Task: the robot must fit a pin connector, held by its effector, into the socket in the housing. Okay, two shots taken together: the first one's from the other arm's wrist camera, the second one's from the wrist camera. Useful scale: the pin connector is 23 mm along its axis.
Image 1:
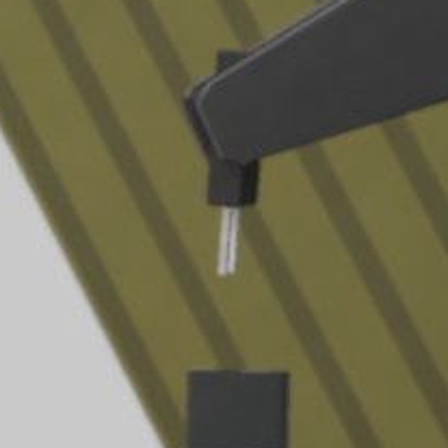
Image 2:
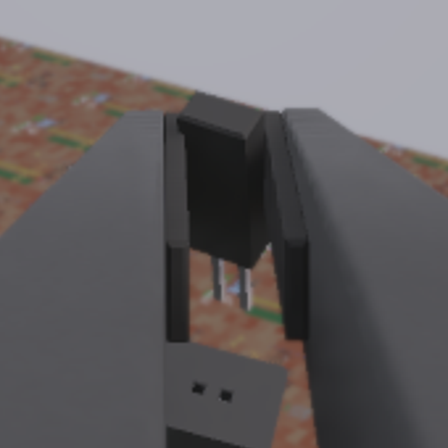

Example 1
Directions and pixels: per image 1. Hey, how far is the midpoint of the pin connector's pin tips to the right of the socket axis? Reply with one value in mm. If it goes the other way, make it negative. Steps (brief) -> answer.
Tip at [227, 272], socket at [240, 370]
Gap along the axis ≈ 10.1 mm
Pushed straight in, it lands at [225, 370]
Its miss has a component of 14.5 px left
Scale that way ≈ 9.67 px/mm
Offset = 14.5 / 9.67 = 1.5 mm
=> -1.5
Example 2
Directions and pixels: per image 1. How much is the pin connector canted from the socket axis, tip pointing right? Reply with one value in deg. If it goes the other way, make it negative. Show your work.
Tip at [227, 272]
20 mm back along its center line: [241, 78]
If it were straight, that would be at [230, 81]
The difference has a component of 10.7 px right
At about 9.69 px/mm, that's 10.7 / 9.69 = 1.1 mm
Its rear end leans asin(1.1 / 20) = 3° that way, so its tip points left
=> -3
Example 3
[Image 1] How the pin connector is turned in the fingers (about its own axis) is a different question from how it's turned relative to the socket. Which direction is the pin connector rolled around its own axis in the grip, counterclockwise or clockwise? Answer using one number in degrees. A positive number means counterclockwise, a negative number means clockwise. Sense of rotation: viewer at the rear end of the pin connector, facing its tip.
-28
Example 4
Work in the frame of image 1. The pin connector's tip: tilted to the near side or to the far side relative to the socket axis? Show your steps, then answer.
If it were straight, the pin connector would be seen about 93° from end-on
It's seen about 83° from end-on
Its rear end leans 93 - 83 = 10° to the near side, so its tip points to the far side
=> far side
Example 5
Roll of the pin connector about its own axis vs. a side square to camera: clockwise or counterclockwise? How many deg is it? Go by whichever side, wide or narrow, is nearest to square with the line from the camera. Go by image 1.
Hard to tell from this view: probably between 40° clockwise and 8° clockwise. I'd look again from closer, or from another side.
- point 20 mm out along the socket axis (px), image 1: [243, 177]
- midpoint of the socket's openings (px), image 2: [212, 391]
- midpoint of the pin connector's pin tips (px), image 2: [233, 302]
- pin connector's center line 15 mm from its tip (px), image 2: [224, 180]
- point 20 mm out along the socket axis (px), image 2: [245, 234]
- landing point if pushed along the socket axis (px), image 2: [216, 378]
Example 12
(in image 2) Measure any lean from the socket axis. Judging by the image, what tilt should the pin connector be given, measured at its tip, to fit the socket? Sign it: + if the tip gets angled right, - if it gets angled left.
-11°
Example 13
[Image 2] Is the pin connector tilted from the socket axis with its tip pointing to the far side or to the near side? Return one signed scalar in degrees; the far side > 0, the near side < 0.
4
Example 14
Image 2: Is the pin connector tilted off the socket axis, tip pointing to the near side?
no
